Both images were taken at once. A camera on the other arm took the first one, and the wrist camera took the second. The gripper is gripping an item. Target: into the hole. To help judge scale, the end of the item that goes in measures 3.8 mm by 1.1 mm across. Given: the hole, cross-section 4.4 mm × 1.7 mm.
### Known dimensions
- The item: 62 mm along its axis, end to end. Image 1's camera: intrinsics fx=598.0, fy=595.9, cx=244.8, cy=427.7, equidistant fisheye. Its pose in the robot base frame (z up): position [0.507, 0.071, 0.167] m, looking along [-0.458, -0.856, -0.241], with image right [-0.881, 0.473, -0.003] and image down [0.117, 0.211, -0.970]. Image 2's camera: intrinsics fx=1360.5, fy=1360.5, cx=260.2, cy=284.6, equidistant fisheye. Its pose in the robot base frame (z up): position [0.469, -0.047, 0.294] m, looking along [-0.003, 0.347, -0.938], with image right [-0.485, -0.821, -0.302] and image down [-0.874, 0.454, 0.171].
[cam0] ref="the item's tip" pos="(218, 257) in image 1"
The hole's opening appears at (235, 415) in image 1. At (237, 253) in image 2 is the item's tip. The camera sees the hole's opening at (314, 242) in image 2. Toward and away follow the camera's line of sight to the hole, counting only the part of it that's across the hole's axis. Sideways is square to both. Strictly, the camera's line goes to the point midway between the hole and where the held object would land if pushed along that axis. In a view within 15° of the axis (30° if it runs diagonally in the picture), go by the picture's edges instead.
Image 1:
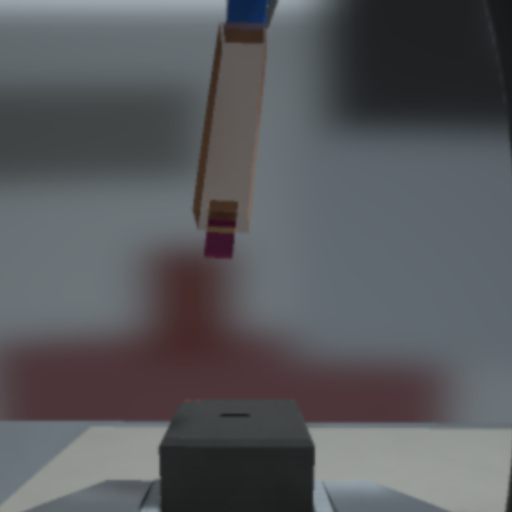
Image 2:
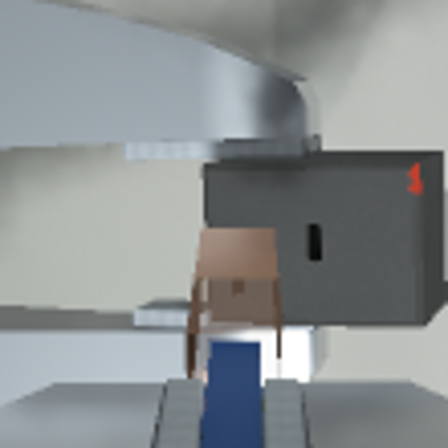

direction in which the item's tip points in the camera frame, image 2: [-0.01, -0.25, 0.97]
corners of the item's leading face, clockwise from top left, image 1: (203, 254), (232, 256), (232, 259), (204, 257)
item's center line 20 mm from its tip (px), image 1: (232, 130)
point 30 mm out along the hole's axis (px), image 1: (234, 198)
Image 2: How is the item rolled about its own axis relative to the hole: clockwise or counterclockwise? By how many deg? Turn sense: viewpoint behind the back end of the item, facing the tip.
Hard to tell from this view: probably between 17° clockwise and 13° counterclockwise. I'd look again from closer, or from another side.
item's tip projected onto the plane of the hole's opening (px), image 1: (218, 418)
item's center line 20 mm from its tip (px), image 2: (236, 309)
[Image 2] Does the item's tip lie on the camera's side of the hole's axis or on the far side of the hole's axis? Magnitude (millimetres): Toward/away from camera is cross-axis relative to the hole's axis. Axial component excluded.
0.4 mm to the far side
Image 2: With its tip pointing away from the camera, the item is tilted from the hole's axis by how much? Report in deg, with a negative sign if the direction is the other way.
+14
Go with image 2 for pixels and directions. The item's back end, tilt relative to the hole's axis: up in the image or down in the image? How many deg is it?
12° down
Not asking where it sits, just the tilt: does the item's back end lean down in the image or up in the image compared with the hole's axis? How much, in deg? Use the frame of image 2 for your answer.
12° down
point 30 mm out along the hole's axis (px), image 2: (227, 290)
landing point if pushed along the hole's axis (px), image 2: (300, 223)
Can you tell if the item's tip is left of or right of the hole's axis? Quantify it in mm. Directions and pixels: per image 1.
2.2 mm left
